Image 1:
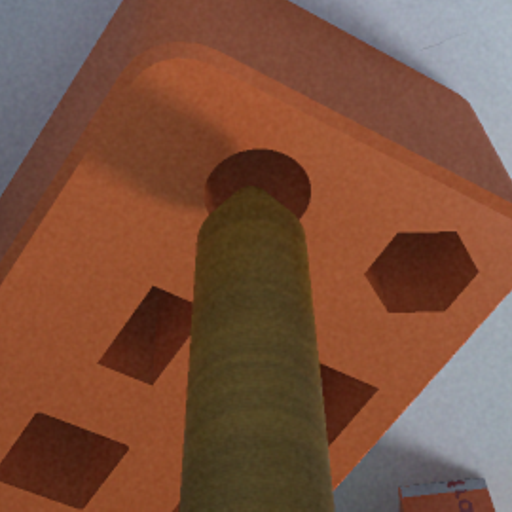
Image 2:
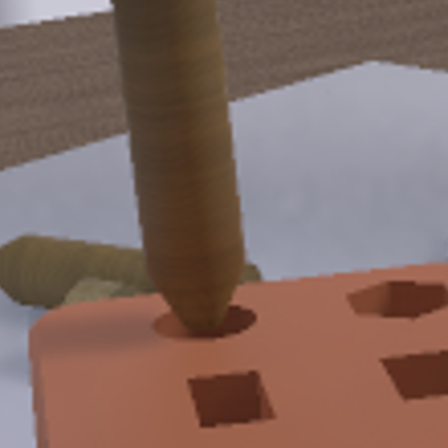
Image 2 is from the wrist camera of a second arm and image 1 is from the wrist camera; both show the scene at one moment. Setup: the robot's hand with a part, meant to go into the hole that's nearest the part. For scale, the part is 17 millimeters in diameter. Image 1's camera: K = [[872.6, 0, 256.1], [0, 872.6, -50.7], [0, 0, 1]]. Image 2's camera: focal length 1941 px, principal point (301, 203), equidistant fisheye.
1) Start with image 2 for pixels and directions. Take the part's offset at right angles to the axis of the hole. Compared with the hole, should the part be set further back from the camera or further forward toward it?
Further back
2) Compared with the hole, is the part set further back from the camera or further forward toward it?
Further forward
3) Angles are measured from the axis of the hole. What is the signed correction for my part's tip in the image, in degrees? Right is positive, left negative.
-2°
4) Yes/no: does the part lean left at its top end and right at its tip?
yes
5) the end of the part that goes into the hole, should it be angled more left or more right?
left
